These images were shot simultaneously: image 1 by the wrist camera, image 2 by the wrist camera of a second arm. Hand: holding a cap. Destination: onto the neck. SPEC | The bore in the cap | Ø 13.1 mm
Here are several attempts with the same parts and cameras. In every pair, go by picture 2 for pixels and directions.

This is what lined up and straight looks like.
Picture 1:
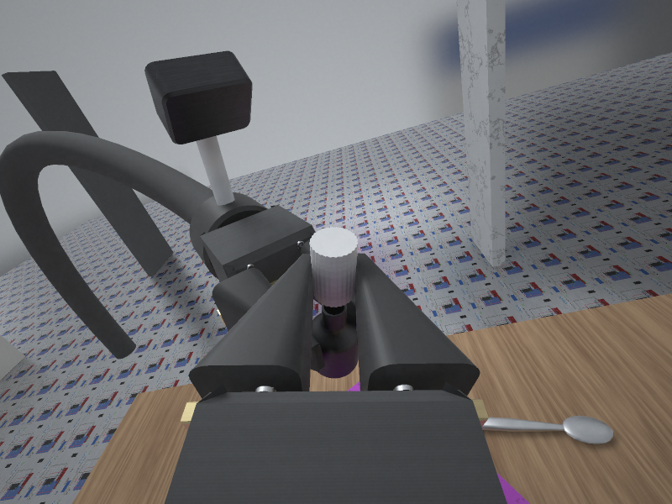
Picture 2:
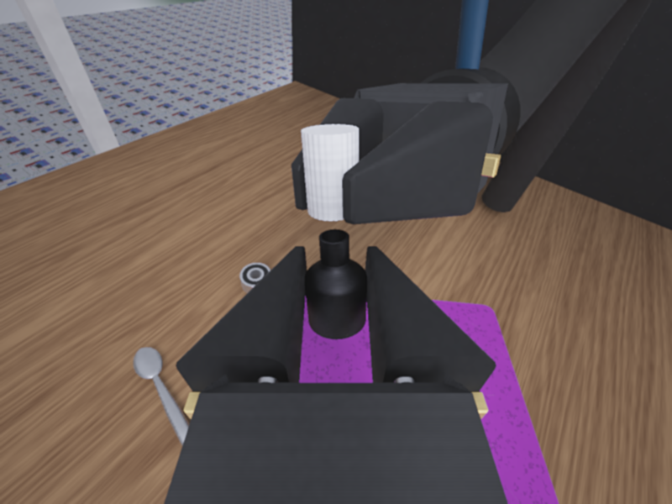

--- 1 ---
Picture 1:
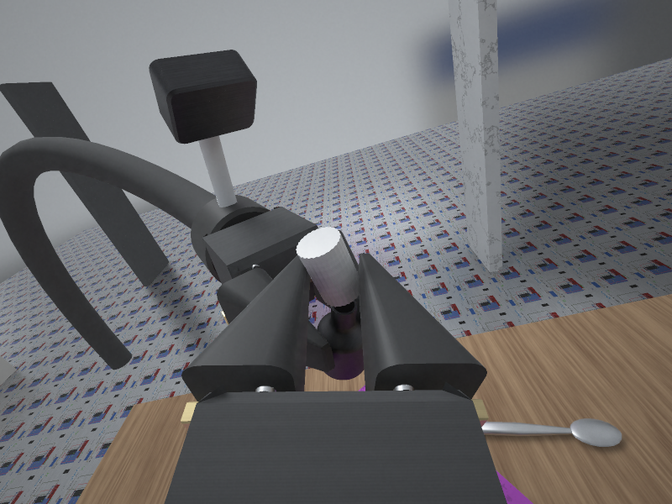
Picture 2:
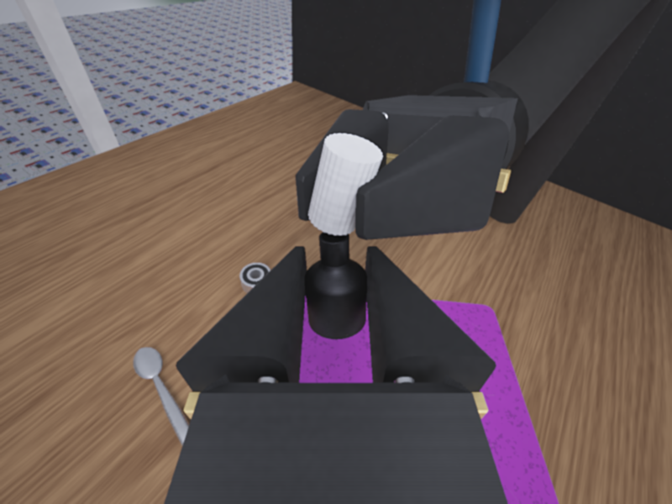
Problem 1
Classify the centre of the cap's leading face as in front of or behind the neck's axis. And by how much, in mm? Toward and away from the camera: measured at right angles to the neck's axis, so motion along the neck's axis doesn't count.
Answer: in front, 1.5 mm
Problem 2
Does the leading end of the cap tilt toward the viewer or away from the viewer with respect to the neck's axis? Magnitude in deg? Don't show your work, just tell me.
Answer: away, 13°
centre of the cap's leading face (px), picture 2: (333, 218)

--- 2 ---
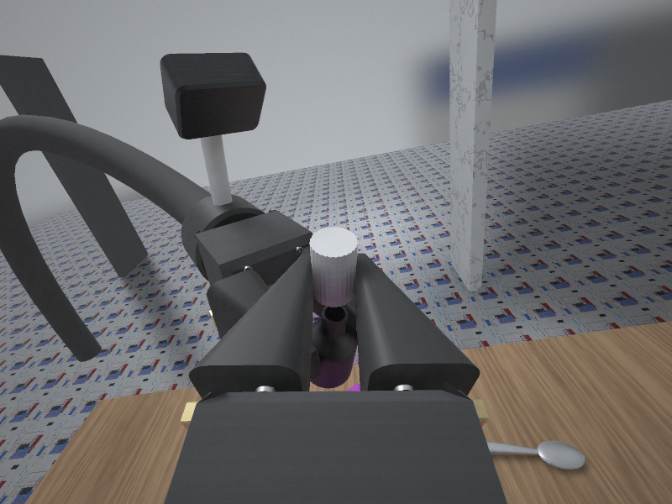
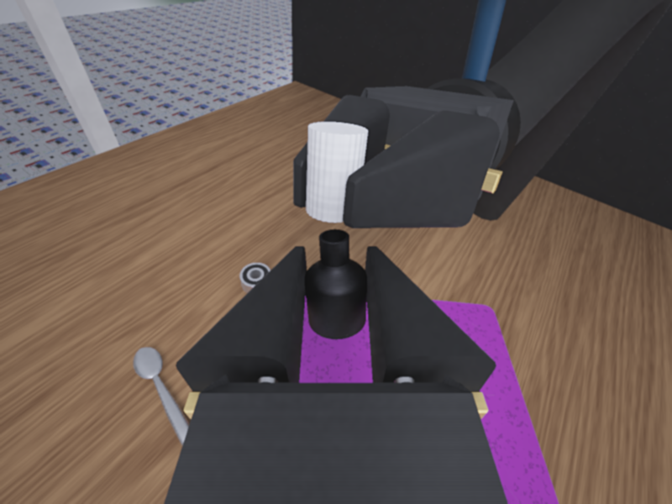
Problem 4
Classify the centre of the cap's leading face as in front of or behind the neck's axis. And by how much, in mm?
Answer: in front, 3.0 mm
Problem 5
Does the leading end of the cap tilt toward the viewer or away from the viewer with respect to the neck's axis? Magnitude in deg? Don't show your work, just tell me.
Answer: away, 1°
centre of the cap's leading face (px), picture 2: (331, 210)

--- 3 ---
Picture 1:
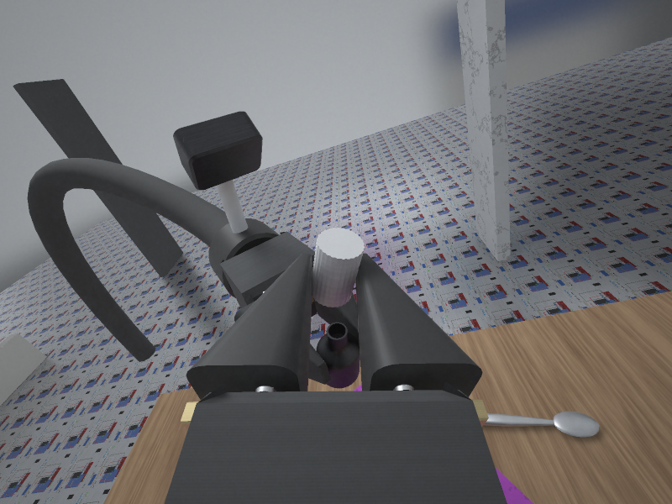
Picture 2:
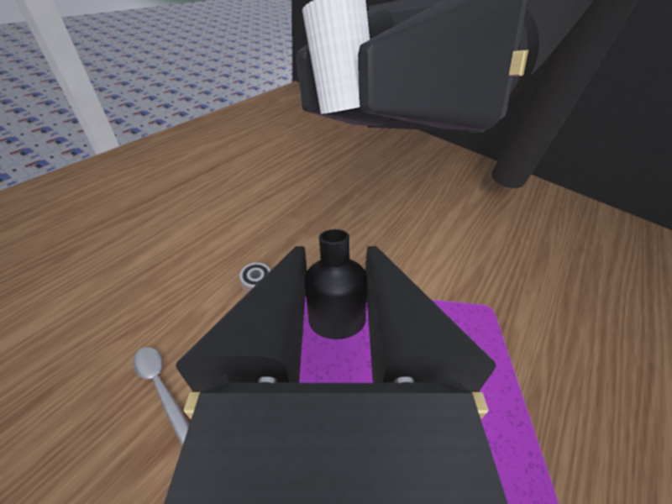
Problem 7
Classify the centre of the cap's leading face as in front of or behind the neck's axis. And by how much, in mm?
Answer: behind, 6.5 mm
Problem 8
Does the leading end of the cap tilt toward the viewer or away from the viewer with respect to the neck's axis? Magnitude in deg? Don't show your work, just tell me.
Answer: toward, 6°
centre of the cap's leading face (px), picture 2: (348, 108)

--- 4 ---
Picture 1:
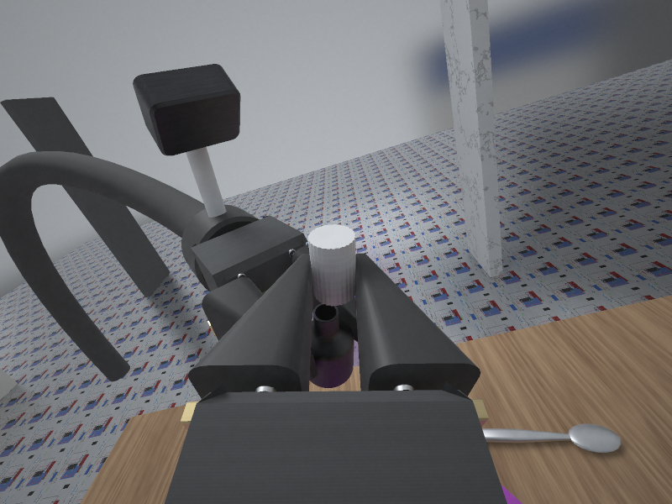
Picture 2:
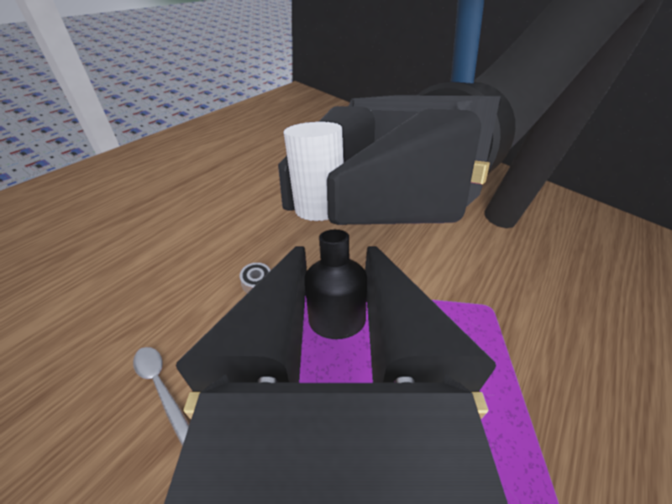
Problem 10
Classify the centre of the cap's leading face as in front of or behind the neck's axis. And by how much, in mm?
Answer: behind, 1.3 mm
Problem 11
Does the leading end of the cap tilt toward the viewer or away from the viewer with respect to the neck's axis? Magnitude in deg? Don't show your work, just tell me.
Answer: away, 4°
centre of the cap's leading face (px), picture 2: (320, 208)

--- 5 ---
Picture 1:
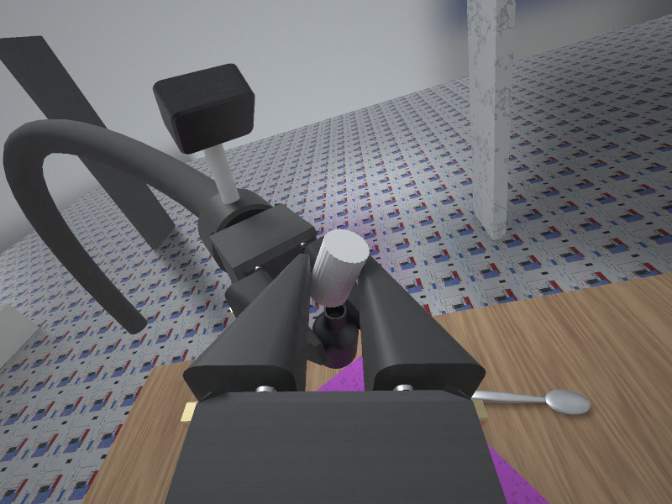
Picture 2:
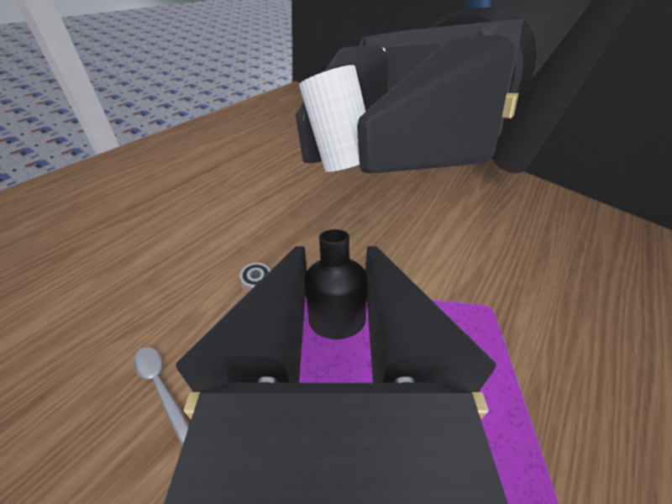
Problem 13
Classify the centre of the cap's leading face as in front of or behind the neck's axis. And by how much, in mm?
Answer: behind, 4.1 mm
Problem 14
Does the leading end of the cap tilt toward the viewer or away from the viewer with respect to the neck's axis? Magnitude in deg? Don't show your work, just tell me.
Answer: toward, 8°
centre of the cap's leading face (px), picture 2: (350, 163)
